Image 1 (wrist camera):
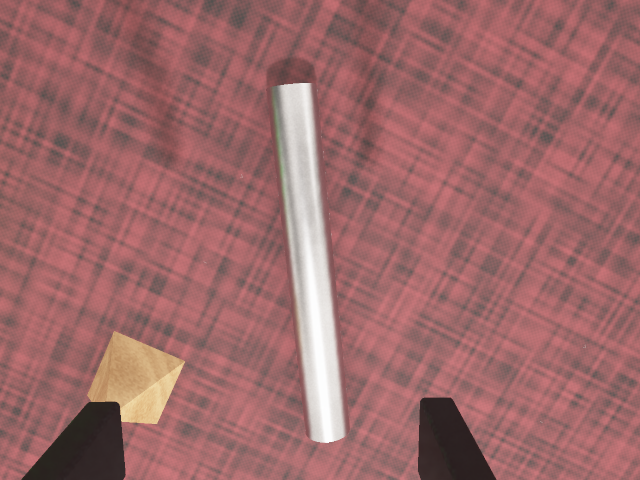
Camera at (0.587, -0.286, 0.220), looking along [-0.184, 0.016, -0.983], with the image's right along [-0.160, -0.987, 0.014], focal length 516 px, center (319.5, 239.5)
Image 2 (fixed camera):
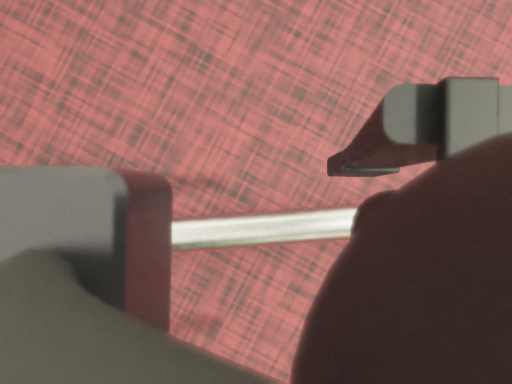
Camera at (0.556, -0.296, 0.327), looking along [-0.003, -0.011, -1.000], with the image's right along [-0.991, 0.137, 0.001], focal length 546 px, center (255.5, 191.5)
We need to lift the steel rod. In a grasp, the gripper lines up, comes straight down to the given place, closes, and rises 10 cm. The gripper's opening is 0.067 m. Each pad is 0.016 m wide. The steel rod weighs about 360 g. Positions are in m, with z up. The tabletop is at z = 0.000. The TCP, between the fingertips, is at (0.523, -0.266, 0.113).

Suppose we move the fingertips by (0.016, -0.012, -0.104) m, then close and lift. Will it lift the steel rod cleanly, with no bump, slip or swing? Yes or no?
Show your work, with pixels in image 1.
Open fingertips: (233, 261) and (392, 259)
Their height above the table: 0.009 m
Way in: clear.
The fingers overlap it by 0.011 m from their tips.
Width at the pads: 0.020 m
Once gripped, the pads press on it head-on.
Weight: about 360 g
Center of mass: (310, 269), 0.003 m horizontally from the middle of where it's gripped
The pads can hold that.
Answer: Yes
